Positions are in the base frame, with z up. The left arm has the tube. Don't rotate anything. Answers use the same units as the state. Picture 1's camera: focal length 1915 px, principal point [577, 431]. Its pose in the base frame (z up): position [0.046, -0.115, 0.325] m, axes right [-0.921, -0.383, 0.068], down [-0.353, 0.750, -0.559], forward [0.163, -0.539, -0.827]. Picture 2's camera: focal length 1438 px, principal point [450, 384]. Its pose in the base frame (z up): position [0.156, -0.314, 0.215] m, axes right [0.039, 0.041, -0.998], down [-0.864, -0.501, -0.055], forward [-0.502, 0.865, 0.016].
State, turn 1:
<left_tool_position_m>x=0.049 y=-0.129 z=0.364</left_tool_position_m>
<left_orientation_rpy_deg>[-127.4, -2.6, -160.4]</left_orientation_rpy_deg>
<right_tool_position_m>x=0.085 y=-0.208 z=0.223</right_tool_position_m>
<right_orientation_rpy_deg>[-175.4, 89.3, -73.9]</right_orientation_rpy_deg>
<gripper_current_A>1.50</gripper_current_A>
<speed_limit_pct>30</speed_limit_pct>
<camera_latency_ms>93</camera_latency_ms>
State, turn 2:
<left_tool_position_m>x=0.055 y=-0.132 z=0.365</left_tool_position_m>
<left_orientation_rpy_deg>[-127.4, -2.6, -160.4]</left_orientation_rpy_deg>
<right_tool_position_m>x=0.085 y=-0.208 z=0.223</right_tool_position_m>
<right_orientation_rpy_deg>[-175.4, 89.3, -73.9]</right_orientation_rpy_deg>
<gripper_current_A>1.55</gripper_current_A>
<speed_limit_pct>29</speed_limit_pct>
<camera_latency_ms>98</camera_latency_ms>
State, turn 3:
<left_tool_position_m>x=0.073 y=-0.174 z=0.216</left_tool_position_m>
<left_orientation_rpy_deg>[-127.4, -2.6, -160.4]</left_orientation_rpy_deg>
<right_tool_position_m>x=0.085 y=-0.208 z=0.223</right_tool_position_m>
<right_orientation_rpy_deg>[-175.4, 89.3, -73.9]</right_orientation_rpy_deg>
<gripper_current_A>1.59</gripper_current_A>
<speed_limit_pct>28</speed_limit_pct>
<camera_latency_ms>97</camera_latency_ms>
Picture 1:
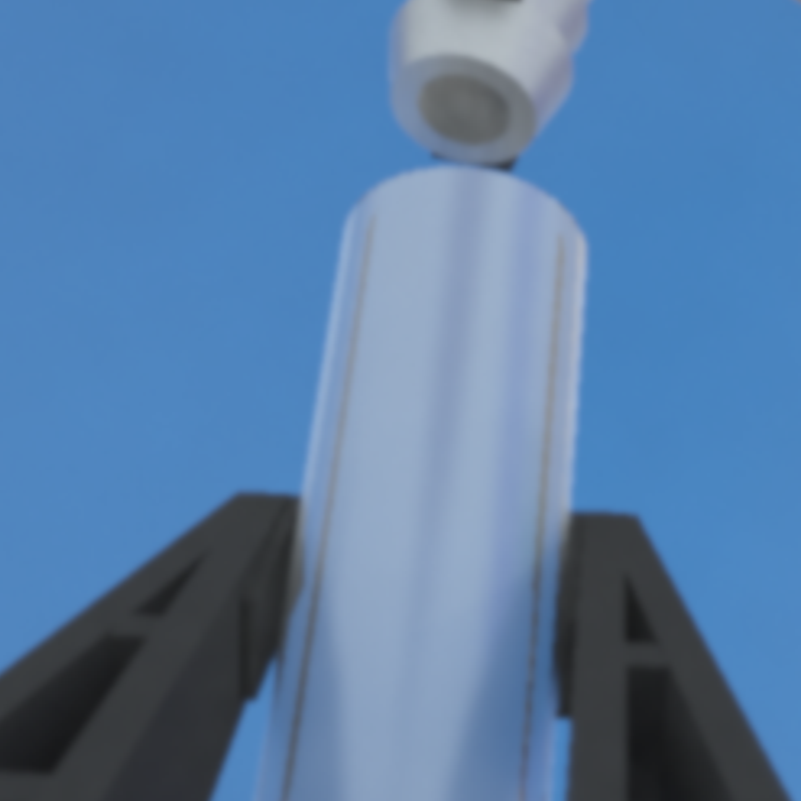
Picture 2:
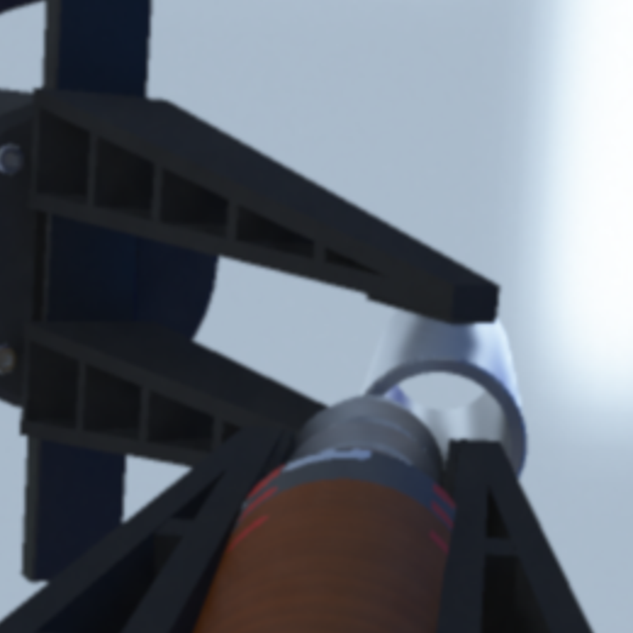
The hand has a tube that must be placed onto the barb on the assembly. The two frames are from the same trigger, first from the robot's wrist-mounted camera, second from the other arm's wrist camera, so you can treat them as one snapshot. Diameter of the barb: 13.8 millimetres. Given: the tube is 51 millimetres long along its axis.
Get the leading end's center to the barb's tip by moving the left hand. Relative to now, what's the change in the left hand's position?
x=0.003 y=-0.007 z=0.006

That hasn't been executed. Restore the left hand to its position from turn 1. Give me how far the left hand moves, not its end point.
x=-0.024 y=0.045 z=0.148
